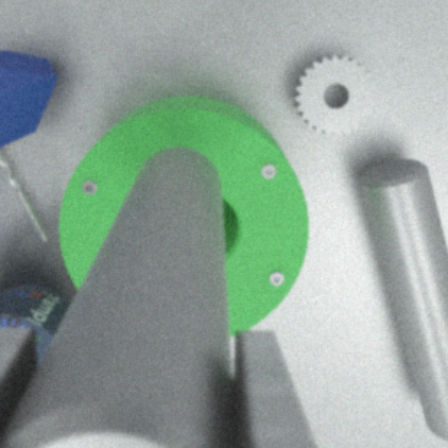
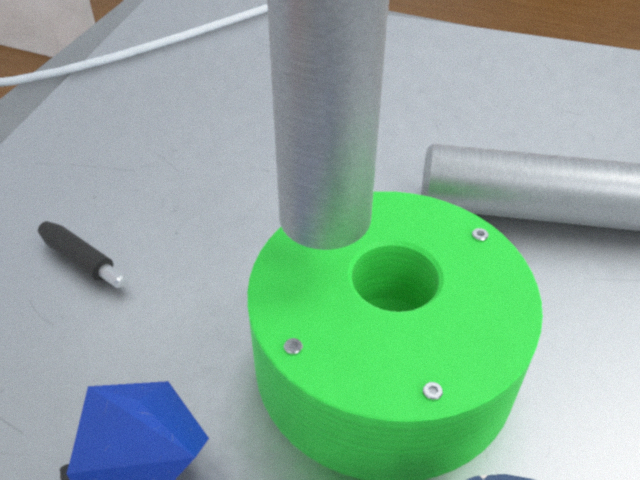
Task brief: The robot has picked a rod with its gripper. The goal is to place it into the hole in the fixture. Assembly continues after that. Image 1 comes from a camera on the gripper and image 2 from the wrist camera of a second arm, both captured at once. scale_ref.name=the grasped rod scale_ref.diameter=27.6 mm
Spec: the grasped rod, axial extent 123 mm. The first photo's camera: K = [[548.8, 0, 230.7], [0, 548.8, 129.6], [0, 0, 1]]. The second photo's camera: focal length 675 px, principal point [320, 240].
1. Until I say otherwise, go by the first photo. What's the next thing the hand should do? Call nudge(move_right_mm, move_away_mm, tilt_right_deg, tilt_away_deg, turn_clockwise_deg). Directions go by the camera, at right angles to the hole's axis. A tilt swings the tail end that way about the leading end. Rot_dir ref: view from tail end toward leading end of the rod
nudge(9.1, 21.1, 0, 0, 0)
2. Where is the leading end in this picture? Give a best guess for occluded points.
[179, 187]
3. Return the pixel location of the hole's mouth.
[200, 229]
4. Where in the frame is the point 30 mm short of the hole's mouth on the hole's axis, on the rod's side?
[198, 264]
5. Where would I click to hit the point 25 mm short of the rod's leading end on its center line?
[173, 213]
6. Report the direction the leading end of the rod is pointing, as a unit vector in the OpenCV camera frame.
[-0.03, -0.19, 0.98]
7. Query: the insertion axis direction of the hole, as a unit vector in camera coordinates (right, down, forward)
[-0.03, -0.19, 0.98]
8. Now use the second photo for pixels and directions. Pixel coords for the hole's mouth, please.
[395, 274]
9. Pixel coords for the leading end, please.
[325, 221]
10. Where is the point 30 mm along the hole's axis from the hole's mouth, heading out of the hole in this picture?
[404, 206]
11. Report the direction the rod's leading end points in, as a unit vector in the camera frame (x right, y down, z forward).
[0.00, 0.69, 0.72]
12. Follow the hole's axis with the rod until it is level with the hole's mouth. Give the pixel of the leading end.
[324, 265]
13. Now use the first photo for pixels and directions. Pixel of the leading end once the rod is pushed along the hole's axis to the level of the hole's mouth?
[182, 170]
